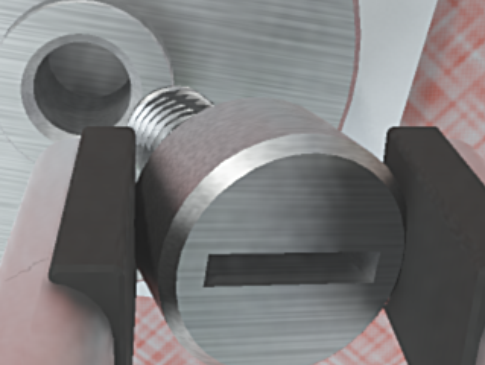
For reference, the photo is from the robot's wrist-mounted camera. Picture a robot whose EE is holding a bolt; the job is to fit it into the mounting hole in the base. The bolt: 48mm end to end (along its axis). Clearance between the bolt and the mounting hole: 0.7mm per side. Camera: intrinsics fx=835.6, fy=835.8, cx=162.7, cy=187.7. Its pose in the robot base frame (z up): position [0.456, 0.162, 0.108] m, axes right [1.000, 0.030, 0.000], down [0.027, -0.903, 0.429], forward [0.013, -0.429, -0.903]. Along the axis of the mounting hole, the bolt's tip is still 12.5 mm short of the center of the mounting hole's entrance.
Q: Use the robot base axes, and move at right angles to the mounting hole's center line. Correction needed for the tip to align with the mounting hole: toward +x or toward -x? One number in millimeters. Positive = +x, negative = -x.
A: -16

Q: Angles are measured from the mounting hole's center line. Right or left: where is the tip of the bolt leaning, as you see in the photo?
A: left

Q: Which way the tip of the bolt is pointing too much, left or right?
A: It points too much to the left.

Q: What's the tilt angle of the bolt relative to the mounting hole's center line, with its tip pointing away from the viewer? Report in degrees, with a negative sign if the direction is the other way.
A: 4.5

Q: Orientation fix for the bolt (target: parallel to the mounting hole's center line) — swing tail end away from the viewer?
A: yes

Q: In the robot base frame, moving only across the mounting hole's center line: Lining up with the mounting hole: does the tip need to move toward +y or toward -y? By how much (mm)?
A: +y, 2 mm

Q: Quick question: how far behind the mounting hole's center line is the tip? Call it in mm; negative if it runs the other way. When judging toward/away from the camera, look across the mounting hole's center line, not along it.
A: 0

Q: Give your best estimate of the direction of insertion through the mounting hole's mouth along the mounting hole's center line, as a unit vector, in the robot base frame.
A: [0.00, 0.00, -1.00]

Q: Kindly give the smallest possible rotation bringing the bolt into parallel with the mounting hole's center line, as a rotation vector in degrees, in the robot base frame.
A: [3, -16, 0]

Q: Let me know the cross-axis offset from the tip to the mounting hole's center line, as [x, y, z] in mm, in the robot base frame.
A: [-15.5, 1.7, 0.0]
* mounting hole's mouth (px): (81, 93)
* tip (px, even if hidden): (171, 131)
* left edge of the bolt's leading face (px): (127, 129)
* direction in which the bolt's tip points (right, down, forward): [-0.27, -0.38, 0.88]
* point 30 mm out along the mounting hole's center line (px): (62, 162)
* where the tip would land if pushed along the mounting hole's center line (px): (170, 105)
